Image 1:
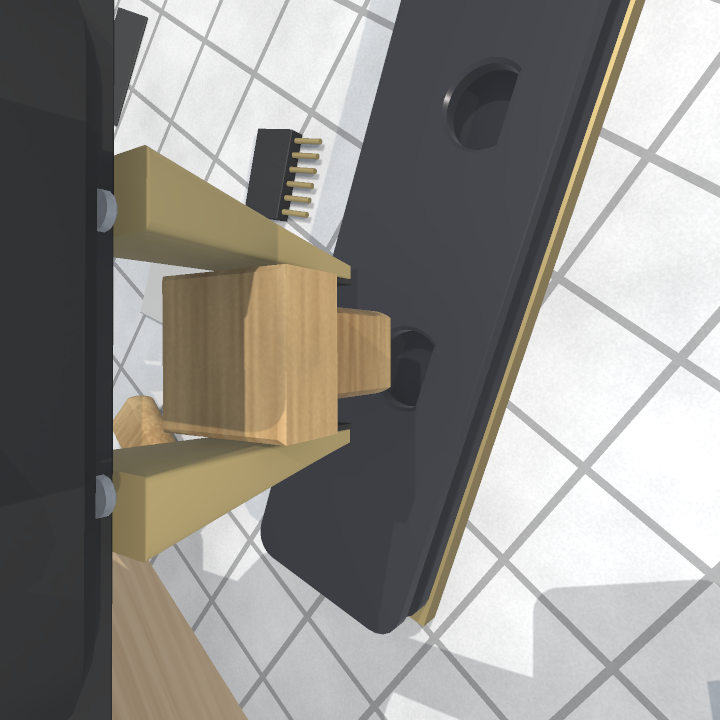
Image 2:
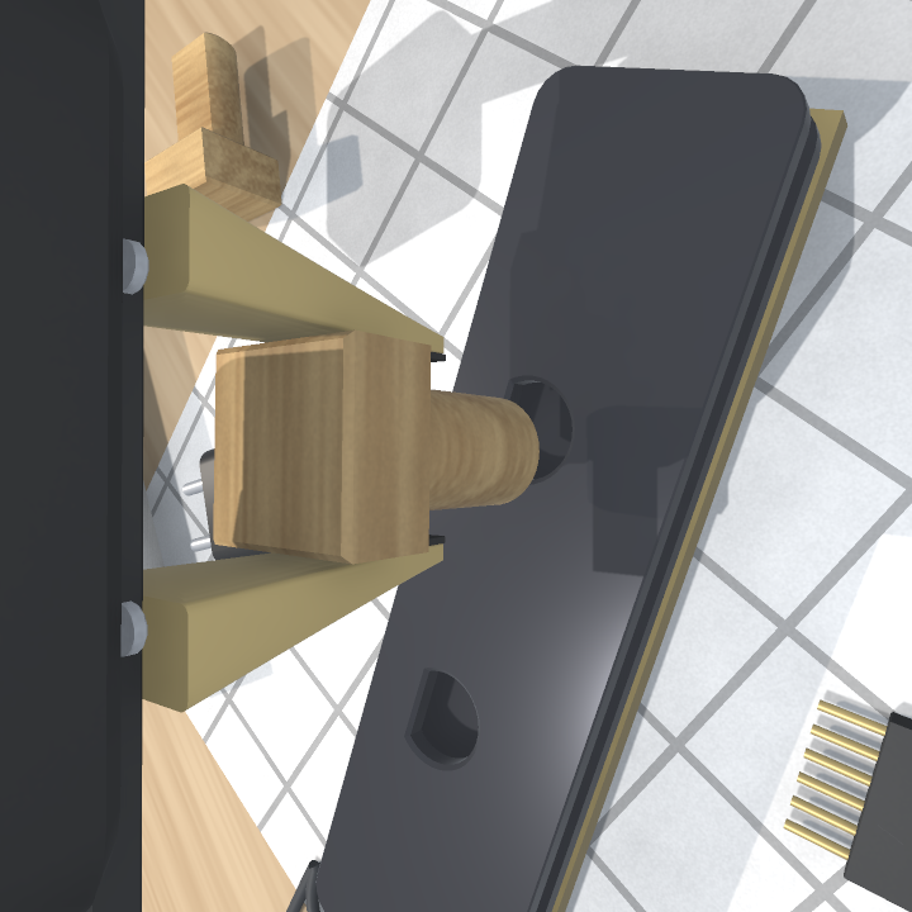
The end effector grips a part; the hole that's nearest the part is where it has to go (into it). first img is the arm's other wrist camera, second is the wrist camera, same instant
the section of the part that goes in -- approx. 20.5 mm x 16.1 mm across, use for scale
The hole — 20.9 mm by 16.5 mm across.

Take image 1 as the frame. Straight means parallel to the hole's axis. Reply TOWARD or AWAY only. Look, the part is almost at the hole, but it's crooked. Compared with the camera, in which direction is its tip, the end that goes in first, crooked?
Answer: AWAY
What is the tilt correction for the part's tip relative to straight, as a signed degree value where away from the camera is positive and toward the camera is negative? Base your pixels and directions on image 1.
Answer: -3.2°
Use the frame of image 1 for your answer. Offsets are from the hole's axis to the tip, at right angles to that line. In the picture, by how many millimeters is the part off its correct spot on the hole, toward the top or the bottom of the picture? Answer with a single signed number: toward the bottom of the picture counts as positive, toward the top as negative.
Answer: -4.4 mm
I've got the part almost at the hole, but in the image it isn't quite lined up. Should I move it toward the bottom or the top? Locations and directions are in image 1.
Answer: bottom
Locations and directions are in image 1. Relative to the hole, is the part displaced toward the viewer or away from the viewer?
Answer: Away from the viewer
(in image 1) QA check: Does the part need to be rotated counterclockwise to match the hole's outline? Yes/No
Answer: No
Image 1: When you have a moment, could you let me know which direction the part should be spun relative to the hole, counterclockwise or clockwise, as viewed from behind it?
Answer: Clockwise
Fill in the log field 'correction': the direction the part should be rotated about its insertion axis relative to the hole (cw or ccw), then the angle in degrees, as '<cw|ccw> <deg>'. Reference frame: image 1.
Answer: cw 18.9
